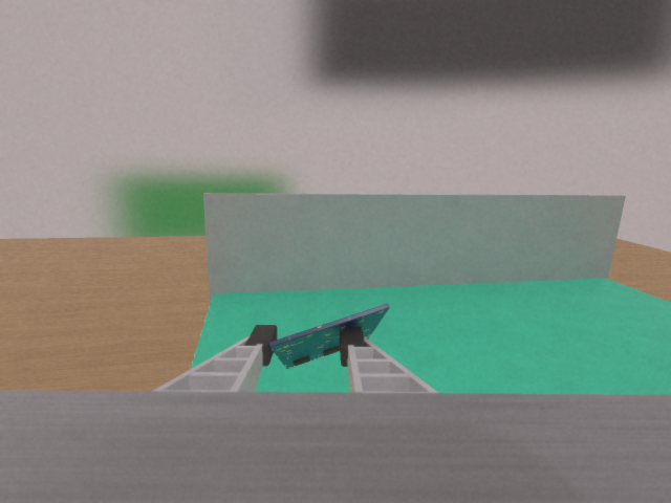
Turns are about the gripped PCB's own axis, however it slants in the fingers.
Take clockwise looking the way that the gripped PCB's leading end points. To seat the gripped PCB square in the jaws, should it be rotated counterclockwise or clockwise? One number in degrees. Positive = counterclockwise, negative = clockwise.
-19

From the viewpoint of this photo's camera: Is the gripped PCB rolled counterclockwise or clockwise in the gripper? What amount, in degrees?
Counterclockwise, 19°
